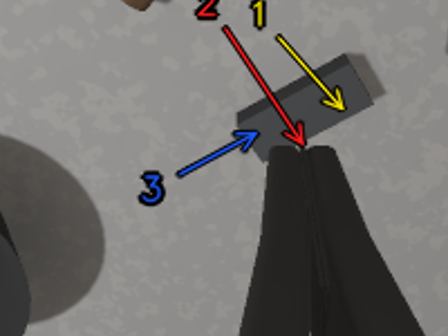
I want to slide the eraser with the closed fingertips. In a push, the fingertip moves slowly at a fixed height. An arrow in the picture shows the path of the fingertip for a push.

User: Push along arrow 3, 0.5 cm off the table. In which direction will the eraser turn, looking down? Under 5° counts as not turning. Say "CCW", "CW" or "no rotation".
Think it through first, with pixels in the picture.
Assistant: The push goes from (179, 174) to (255, 133).
In the picture, it goes mostly right.
The center of mass is at (303, 108).
The push's line passes through the center of mass.
Pushing right, through the center of mass, slides it with almost no turn.
Answer: no rotation
